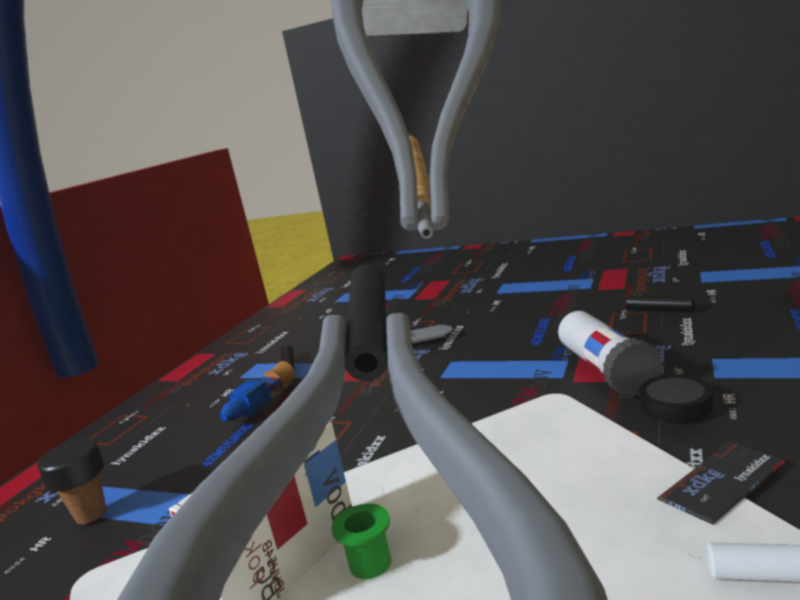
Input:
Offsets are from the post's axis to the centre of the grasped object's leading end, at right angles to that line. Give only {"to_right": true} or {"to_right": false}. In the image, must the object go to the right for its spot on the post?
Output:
{"to_right": true}
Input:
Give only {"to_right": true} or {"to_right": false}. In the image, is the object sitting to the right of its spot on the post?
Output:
{"to_right": false}
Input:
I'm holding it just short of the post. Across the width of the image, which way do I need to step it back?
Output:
To the right.
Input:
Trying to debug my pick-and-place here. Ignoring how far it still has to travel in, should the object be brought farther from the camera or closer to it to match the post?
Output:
Closer
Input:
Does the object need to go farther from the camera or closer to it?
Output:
Closer to the camera, by 4.2 mm.
